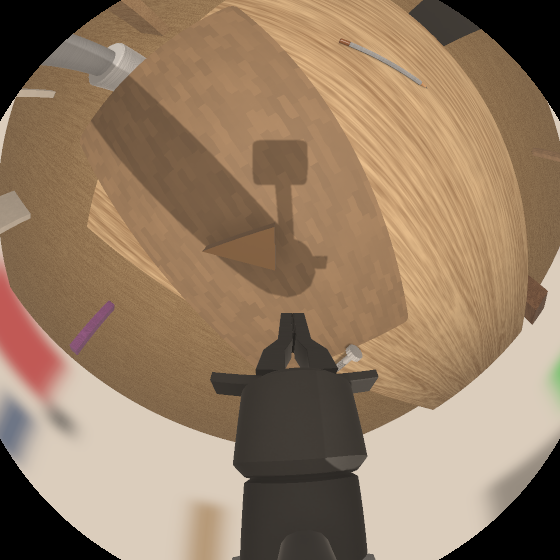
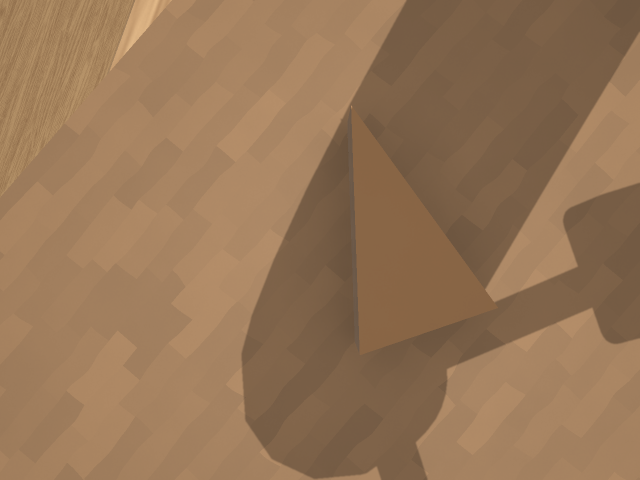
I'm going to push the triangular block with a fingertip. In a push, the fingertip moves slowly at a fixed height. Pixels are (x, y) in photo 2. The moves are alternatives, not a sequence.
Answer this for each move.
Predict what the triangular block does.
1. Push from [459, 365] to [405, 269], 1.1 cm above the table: It slides along with almost no turn.
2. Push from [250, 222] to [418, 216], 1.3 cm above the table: It slides, and turns clockwise by about 45° (seen from above).
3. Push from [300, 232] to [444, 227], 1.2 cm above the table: It slides, and turns clockwise by about 50° (seen from above).
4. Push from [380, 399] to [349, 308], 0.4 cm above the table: It slides, and turns clockwise by about 20° (seen from above).
